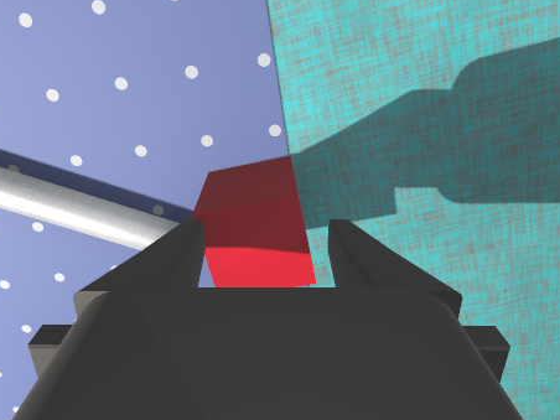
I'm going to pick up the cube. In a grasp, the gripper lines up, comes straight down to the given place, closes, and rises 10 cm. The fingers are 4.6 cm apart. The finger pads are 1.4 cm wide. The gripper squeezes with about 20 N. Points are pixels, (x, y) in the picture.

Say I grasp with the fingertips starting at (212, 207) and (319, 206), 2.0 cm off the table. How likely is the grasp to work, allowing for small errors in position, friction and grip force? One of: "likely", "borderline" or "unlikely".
unlikely
